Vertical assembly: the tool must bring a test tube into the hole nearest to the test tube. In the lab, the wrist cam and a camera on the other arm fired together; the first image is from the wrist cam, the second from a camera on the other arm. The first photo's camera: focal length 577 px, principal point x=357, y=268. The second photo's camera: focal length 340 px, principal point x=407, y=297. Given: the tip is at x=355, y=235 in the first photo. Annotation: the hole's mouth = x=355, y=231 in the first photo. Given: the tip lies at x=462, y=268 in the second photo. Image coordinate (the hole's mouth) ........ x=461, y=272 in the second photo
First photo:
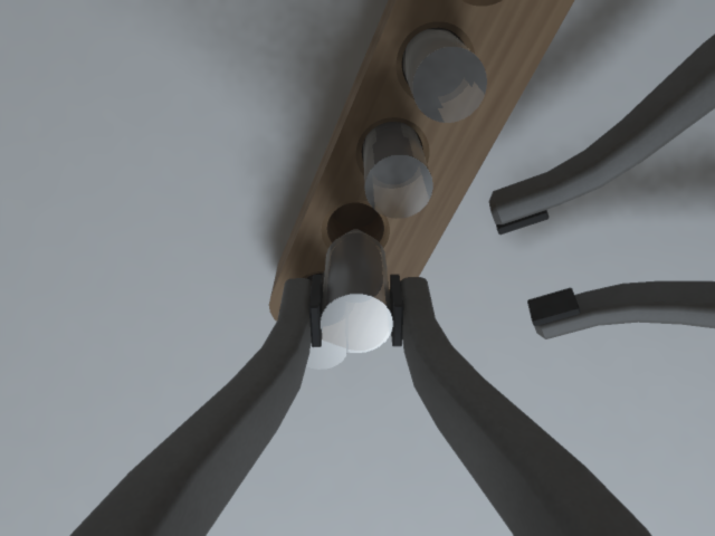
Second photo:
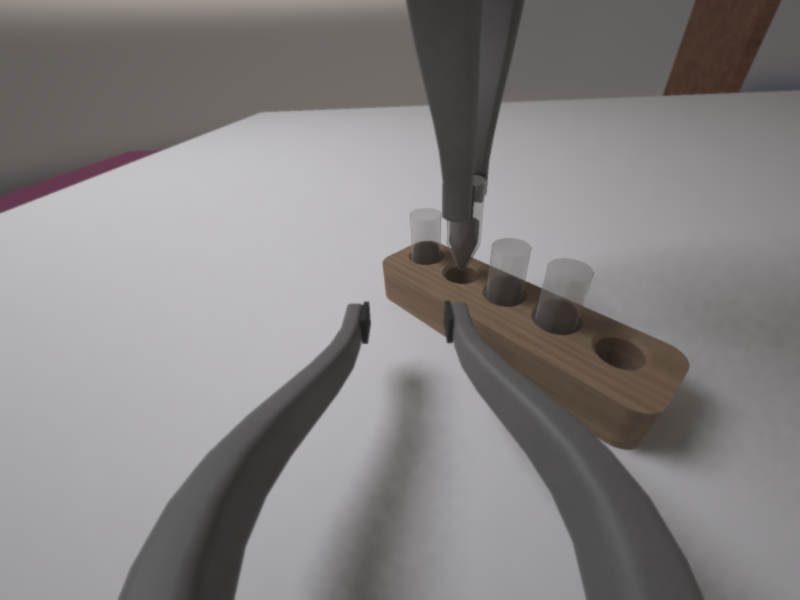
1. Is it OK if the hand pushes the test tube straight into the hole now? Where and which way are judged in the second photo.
Yes. It's lined up and straight, so slide it straight in.
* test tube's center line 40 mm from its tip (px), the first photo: x=356, y=309
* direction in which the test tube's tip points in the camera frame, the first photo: [-0.01, -0.50, 0.87]
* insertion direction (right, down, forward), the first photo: [-0.01, -0.50, 0.87]
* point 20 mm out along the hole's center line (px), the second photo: x=463, y=239
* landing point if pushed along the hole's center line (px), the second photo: x=461, y=272
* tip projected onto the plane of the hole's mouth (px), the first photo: x=355, y=231
